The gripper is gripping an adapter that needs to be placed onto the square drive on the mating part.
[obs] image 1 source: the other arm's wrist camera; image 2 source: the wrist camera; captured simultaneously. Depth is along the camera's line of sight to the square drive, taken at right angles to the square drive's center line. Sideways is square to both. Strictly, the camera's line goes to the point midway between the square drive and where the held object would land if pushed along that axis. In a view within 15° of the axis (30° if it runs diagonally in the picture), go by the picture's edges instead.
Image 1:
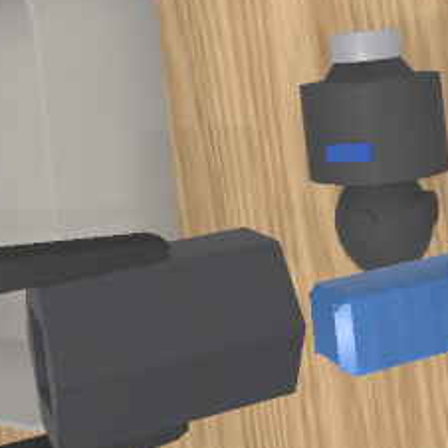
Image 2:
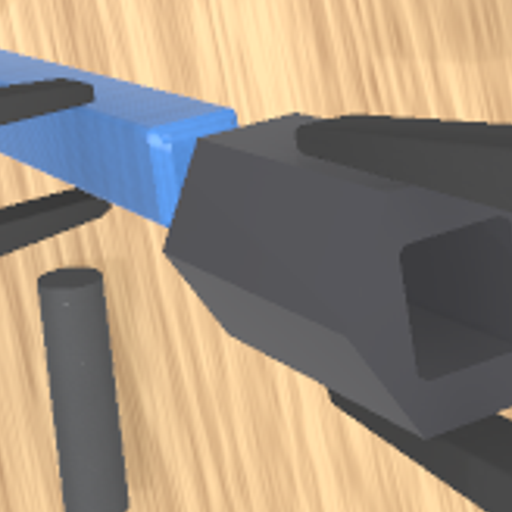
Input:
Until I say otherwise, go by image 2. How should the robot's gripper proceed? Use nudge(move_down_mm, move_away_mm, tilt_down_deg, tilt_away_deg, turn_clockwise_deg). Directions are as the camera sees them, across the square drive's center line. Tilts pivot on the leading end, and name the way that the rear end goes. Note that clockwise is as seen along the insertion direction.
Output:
nudge(-2.7, -3.3, 1, 0, 0)
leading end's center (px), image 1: [271, 305]
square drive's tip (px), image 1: [324, 331]
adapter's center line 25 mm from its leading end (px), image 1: [62, 354]
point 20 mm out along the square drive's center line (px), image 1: [165, 370]
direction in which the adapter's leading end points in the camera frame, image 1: [0.92, -0.11, 0.37]
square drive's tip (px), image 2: [207, 170]
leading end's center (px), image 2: [260, 221]
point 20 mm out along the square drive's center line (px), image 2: [330, 212]
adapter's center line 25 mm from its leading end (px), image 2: [443, 289]
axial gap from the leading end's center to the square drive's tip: 5.9 mm
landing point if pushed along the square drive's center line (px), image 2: [227, 208]
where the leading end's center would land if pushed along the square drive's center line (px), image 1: [315, 295]
